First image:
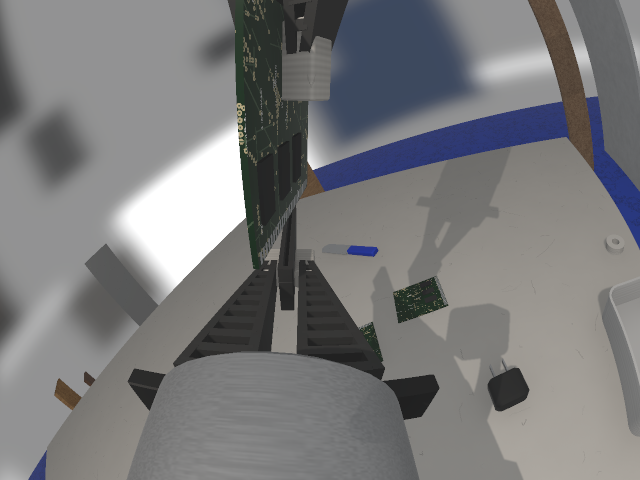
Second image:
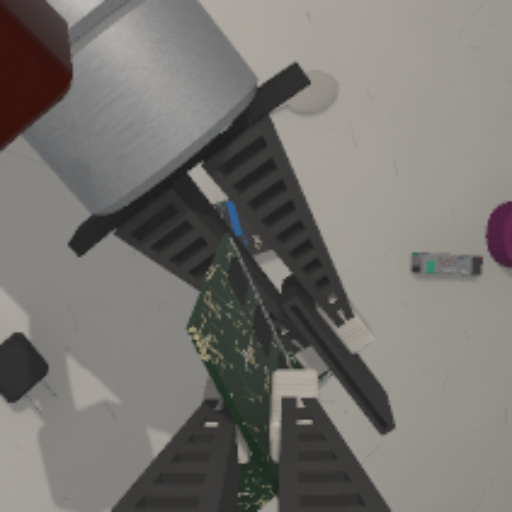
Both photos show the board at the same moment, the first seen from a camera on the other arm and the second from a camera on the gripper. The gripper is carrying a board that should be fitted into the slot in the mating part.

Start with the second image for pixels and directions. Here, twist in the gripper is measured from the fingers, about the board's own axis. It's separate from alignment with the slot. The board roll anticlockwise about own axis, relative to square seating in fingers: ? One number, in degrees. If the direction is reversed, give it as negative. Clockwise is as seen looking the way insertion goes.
22
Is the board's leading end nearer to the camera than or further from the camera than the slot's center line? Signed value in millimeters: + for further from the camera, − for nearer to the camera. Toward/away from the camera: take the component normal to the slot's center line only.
-29.2
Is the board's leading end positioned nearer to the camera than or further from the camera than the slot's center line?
nearer
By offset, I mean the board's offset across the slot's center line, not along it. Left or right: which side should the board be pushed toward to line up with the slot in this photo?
right
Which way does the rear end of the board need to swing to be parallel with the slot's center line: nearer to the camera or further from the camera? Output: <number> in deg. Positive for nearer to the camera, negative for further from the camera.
-1
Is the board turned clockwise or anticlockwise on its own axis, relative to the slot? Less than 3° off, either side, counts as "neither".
clockwise
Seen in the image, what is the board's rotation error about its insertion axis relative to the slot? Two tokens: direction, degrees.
clockwise 13
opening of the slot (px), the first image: (288,231)
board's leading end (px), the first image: (286,216)
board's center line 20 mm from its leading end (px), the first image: (285,156)
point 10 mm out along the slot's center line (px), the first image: (287,212)
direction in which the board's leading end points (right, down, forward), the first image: [-0.02, 0.83, 0.56]
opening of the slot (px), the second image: (341,370)
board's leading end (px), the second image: (269,323)
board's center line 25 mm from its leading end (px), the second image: (265,364)
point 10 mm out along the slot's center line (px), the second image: (344,385)
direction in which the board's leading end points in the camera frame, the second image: [-0.03, -0.45, 0.89]
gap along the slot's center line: 26.2 mm
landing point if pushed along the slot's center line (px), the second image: (271,289)
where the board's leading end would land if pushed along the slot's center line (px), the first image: (289,279)
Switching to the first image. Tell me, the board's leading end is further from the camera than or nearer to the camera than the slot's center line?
nearer
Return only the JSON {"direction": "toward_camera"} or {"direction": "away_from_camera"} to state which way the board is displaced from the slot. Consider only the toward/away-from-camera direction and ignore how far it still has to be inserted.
{"direction": "toward_camera"}
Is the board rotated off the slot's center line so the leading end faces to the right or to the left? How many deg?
0°
